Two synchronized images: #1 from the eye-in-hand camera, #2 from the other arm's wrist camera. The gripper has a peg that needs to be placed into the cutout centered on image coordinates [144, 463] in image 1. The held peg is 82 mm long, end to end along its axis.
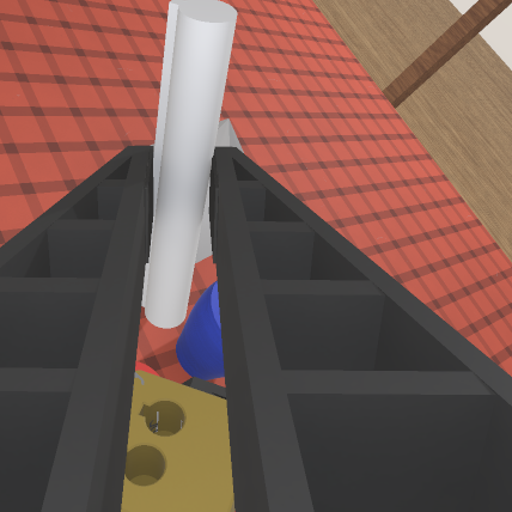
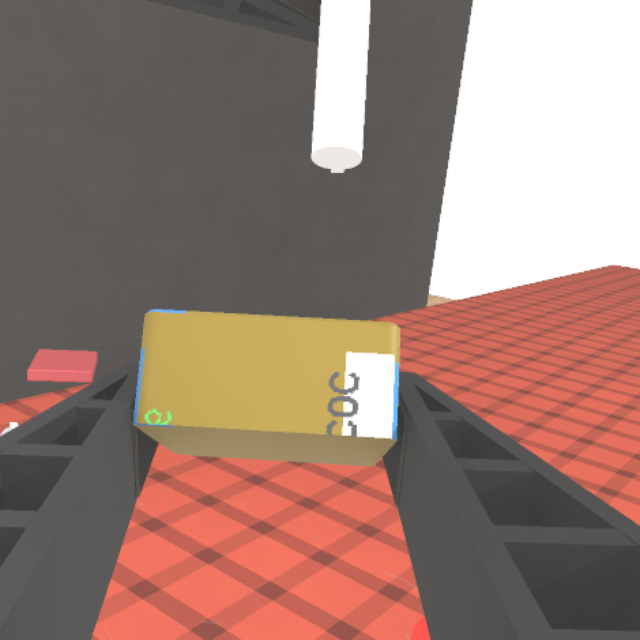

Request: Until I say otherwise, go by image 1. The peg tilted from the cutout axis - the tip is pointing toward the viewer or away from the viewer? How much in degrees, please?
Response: 1.3 degrees away

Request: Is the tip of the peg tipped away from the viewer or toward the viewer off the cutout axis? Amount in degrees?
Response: 1.3 degrees away

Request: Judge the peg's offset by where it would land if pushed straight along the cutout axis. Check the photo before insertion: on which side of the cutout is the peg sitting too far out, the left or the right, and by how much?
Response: The right, 4.6 mm

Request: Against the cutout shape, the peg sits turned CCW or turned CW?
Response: CW

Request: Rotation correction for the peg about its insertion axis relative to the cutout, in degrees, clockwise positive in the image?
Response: -3.7

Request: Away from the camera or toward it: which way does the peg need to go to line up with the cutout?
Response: toward

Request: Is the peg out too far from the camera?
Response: Yes

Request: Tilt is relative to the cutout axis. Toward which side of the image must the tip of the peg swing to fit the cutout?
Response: Right

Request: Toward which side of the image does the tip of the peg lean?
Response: Left
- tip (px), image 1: (165, 311)
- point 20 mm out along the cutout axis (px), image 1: (144, 421)
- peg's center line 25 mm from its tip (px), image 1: (175, 240)
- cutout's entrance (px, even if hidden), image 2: (240, 353)
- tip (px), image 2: (336, 158)
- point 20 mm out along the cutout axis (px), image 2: (248, 257)
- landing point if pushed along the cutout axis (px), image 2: (325, 359)
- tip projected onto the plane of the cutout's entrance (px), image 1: (161, 411)

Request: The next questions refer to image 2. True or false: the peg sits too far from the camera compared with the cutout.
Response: True

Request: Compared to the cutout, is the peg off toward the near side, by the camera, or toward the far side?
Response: Toward the far side, 0.8 mm.
